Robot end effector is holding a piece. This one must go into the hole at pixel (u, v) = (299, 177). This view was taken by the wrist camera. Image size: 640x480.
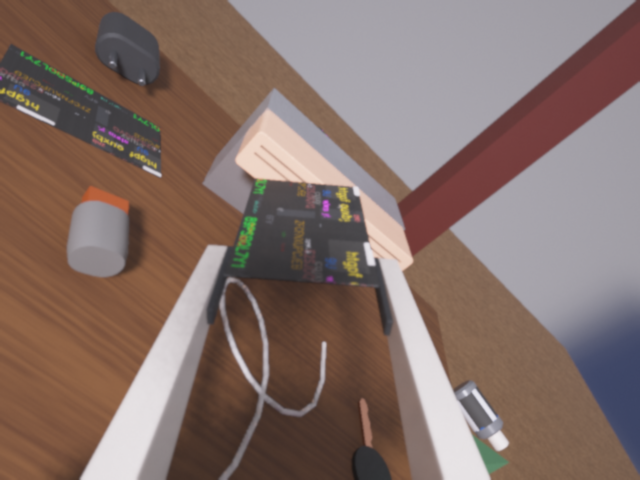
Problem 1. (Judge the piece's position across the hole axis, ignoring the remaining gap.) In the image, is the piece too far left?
No

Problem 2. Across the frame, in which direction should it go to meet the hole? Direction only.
left

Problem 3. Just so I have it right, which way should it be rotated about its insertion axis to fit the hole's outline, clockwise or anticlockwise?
Clockwise

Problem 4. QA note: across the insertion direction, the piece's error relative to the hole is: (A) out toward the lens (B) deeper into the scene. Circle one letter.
A

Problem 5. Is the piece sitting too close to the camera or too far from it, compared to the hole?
Too close

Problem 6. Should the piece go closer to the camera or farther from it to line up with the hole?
Farther

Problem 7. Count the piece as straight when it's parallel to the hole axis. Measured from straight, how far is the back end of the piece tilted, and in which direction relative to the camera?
3°, toward the camera

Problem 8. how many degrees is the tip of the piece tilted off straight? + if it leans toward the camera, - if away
-3°
